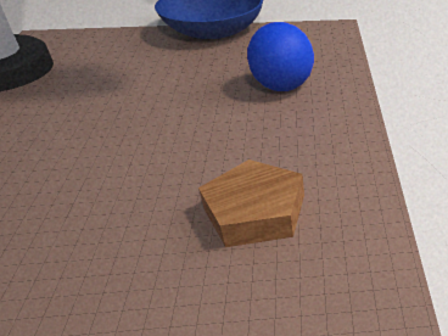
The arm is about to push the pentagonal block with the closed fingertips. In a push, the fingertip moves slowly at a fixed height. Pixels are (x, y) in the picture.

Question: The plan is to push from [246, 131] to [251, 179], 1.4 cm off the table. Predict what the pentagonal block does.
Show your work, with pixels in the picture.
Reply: In the picture, it goes mostly down.
The center of mass is at [254, 201]. Projected to the push's height, it's at [253, 196].
The push's line passes through the center of mass.
Pushing down, through the center of mass, slides it with almost no turn.
Answer: It slides along with almost no turn.
